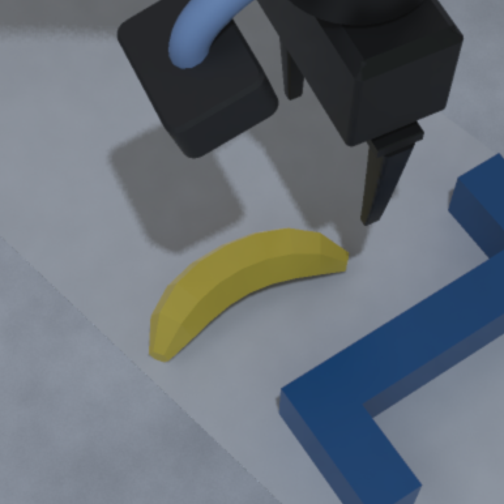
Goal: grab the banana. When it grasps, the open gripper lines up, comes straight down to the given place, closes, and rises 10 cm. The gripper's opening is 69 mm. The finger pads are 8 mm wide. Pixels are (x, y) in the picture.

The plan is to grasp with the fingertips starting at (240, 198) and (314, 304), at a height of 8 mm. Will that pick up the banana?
Yes.
